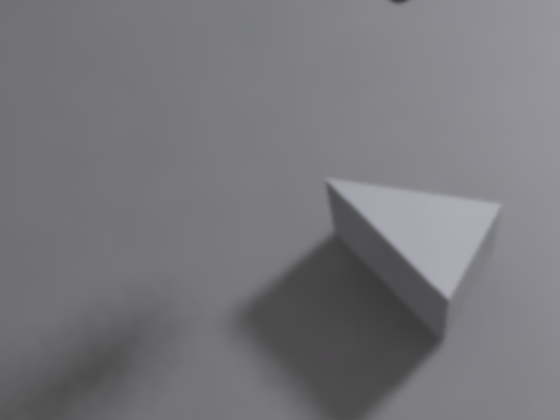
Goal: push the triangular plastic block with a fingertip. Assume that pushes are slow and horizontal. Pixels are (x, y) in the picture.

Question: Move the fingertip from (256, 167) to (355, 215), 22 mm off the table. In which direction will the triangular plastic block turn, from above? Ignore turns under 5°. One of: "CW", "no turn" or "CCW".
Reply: no turn
